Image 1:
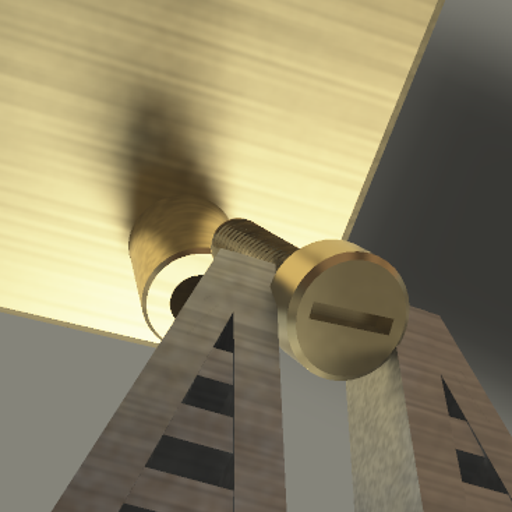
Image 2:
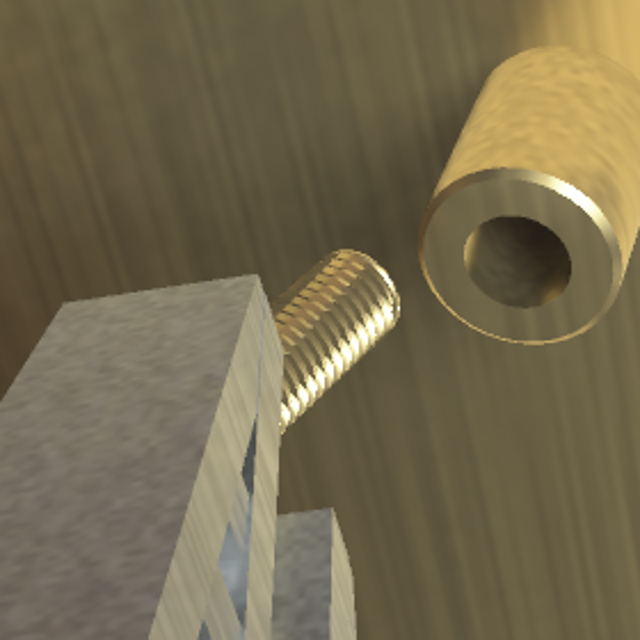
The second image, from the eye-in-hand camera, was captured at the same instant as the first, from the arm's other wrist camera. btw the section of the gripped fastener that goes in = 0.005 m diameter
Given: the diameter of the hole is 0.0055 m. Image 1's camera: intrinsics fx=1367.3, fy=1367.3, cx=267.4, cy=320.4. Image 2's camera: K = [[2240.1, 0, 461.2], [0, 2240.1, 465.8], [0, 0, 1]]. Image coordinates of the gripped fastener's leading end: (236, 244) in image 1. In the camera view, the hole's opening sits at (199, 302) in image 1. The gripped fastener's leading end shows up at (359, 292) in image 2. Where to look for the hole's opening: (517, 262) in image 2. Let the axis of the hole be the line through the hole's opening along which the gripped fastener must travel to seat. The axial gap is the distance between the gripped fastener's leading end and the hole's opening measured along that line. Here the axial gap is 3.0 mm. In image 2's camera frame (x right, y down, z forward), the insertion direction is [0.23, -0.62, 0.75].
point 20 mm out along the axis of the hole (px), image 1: (235, 416)
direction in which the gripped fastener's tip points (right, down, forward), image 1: [-0.35, -0.26, 0.90]
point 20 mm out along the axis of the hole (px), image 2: (419, 517)
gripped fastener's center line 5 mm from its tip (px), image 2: (307, 339)
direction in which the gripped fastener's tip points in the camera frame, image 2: [0.47, -0.51, 0.72]
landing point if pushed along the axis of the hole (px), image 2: (375, 259)
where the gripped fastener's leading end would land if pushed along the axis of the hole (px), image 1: (230, 230)
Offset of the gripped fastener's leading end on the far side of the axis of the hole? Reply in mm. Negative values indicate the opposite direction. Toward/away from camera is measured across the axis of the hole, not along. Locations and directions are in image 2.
3
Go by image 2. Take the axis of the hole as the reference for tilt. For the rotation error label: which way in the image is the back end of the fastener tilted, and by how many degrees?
Left, 15°
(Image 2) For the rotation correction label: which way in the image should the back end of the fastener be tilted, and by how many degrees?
Right, 15°
